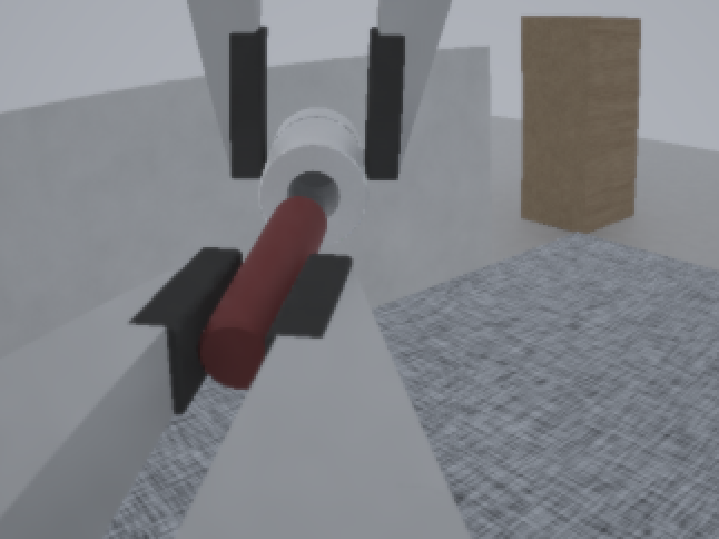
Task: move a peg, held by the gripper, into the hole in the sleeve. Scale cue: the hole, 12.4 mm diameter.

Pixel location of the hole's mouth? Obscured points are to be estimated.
(313, 196)
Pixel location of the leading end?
(300, 221)
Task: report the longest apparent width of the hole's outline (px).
54 px
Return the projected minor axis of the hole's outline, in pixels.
51 px
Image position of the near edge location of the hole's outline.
(315, 171)
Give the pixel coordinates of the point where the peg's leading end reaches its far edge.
(298, 244)
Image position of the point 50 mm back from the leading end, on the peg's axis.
(244, 338)
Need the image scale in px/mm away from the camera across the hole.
4.2
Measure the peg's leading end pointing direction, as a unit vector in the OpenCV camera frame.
[0.03, -0.44, 0.90]
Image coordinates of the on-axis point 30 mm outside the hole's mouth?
(309, 245)
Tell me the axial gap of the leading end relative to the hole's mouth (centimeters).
1.2 cm
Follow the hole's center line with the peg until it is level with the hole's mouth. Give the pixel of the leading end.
(302, 203)
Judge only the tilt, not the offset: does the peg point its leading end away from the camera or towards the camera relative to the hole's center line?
Towards
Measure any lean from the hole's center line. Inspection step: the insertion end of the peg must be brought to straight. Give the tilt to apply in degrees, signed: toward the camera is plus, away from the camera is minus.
-2°
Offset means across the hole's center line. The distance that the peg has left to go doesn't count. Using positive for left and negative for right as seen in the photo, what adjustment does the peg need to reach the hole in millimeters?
-2 mm
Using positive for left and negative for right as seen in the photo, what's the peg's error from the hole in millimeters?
+2 mm
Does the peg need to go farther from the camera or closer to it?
Closer to the camera, by 2 mm.
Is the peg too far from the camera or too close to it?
Too far from the camera, by 2 mm.
